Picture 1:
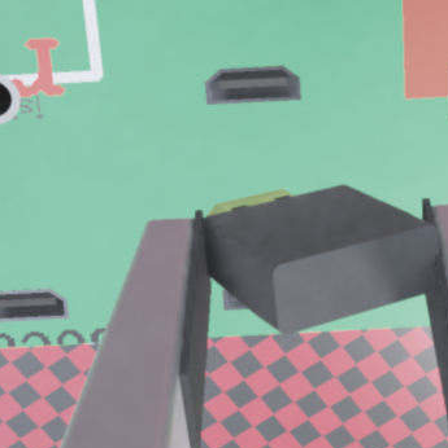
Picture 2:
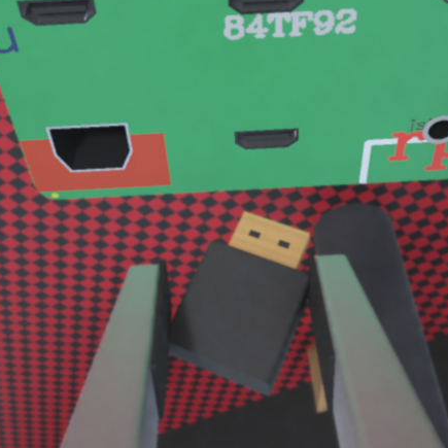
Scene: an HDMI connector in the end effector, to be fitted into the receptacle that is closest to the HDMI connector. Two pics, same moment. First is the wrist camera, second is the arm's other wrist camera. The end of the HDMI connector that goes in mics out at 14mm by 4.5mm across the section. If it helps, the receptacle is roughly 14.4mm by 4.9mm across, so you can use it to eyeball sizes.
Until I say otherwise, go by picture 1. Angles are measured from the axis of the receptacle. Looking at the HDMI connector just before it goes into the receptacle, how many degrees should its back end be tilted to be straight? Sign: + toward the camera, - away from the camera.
-14.9°

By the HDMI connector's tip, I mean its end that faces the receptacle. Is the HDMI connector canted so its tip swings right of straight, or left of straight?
Left

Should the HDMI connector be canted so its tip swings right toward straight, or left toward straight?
Right

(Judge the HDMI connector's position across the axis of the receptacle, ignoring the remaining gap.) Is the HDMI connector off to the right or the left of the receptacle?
It's off to the right.

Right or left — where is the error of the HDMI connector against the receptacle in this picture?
Right

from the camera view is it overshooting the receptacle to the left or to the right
to the right

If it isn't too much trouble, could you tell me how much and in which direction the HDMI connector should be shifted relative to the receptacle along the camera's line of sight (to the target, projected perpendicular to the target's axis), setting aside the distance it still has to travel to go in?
6.0 mm toward the camera

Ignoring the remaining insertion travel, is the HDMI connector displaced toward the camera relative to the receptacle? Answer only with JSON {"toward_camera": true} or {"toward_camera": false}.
{"toward_camera": false}

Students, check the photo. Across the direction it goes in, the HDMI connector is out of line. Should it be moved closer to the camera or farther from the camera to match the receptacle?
Closer
